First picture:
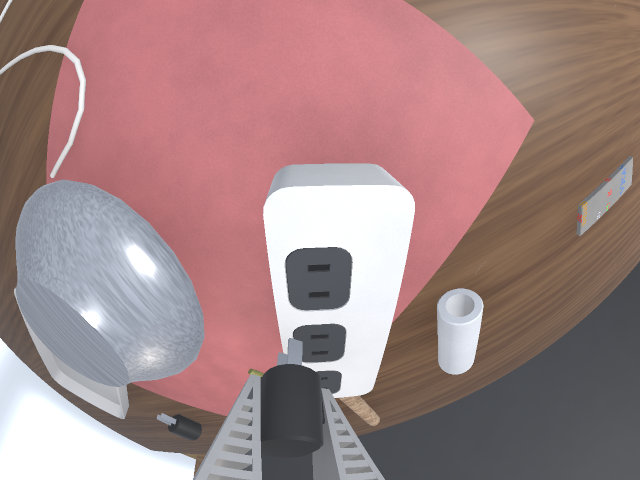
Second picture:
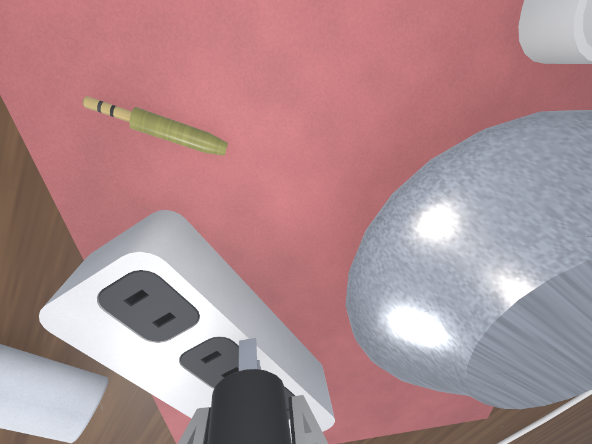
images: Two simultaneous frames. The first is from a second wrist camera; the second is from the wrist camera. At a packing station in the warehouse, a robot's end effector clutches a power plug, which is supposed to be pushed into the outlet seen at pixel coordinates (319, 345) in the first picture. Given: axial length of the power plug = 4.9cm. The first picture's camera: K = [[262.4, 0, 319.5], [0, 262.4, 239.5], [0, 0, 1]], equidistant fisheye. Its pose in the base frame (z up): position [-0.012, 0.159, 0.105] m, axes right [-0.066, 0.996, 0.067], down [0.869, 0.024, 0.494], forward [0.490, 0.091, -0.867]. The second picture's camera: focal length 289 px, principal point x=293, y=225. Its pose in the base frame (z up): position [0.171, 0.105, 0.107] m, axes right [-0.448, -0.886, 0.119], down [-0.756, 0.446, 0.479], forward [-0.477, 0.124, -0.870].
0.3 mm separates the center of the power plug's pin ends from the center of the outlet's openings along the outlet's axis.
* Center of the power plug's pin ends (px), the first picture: x=289, y=347
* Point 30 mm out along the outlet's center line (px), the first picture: x=324, y=403
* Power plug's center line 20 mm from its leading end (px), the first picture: x=287, y=384
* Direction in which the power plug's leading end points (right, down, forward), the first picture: [-0.03, -0.50, 0.87]
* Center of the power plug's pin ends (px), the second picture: x=249, y=351
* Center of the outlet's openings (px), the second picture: x=221, y=365
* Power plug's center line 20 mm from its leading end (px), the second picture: x=250, y=401
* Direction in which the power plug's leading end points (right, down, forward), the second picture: [-0.15, -0.46, 0.88]
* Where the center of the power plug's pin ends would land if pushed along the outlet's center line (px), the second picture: x=249, y=350
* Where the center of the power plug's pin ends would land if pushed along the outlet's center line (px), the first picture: x=289, y=346

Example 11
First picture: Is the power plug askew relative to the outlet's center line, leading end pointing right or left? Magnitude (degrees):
2 degrees right

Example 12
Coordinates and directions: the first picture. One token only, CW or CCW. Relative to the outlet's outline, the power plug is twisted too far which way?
CW
